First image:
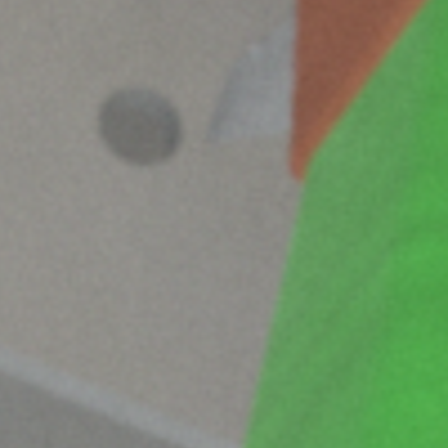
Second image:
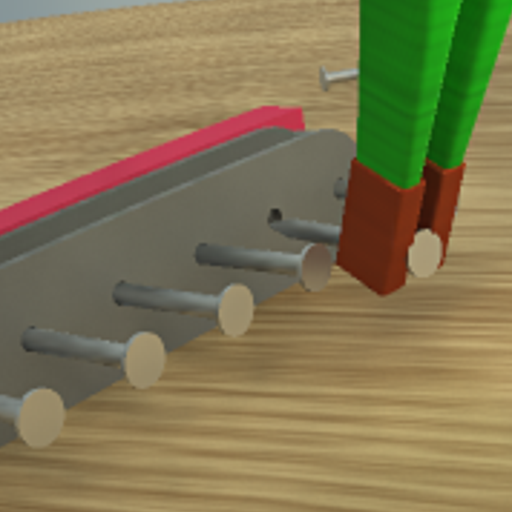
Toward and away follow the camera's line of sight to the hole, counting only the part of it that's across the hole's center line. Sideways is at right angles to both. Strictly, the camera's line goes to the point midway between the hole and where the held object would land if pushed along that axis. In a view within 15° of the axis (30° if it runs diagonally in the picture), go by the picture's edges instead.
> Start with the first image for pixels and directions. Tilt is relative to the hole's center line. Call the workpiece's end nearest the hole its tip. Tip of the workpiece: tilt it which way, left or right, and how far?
9° to the right
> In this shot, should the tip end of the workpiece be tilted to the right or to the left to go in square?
It should be tilted to the right.
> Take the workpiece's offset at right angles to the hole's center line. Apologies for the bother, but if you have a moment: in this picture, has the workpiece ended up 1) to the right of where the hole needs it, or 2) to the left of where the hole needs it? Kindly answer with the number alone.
1
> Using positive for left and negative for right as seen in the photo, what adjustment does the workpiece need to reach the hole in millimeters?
+3.8 mm
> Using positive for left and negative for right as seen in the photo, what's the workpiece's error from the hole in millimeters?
-3.8 mm
